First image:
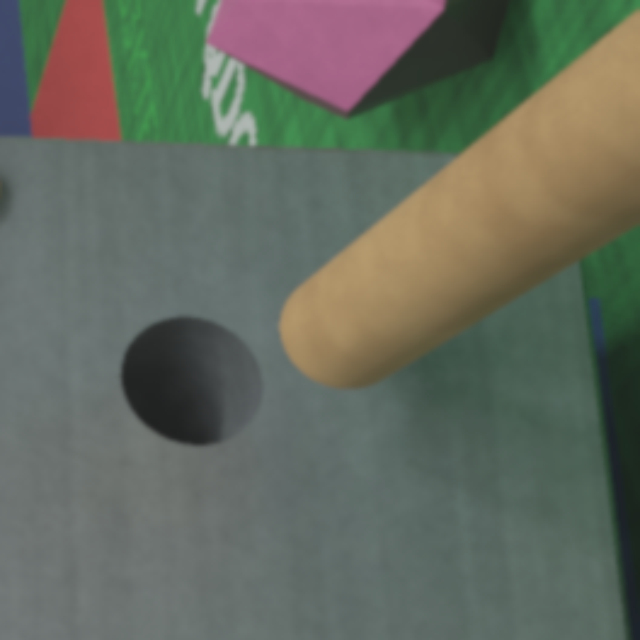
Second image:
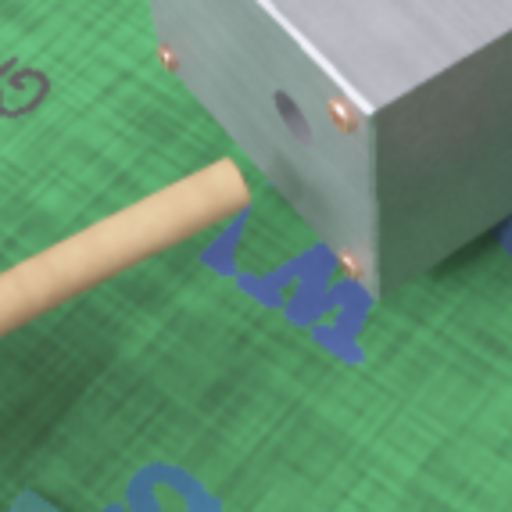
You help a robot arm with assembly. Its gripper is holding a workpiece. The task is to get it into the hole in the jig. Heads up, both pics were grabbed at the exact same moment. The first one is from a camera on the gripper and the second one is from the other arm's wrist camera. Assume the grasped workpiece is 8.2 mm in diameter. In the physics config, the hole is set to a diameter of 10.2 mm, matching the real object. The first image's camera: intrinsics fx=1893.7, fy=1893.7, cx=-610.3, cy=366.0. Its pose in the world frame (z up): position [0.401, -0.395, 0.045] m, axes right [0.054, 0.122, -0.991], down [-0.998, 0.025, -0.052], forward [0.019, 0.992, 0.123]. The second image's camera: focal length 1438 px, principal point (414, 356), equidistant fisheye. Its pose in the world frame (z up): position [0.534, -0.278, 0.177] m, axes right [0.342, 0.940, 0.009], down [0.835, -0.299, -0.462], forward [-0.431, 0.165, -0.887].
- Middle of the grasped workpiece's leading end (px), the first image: (341, 332)
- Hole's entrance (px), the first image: (191, 380)
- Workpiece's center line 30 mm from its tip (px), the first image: (548, 185)
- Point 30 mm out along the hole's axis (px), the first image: (341, 216)
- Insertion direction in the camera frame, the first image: [0.10, 0.33, 0.94]
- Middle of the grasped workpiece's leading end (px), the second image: (239, 181)
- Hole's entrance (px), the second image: (293, 119)
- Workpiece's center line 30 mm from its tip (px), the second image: (65, 271)
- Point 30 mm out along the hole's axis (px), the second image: (126, 221)
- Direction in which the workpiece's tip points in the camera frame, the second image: [0.84, -0.47, 0.26]
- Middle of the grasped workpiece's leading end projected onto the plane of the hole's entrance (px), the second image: (296, 145)
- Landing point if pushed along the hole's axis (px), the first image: (286, 383)
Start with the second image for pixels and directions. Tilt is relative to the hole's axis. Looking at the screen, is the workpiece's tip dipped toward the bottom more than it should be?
Yes
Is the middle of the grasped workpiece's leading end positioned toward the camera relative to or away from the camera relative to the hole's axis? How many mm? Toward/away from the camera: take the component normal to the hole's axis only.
Away, 5.6 mm
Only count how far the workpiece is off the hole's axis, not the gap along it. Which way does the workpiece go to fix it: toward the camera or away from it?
Toward the camera, 5.6 mm.
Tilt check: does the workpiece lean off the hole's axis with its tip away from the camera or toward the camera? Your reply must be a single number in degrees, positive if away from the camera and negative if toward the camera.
-2
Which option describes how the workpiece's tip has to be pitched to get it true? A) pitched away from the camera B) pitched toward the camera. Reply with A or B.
A
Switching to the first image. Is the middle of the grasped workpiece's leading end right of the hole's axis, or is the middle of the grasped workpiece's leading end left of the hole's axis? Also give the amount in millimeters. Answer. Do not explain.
Right, 6.7 mm
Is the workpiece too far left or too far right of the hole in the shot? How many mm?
Right, 6.7 mm
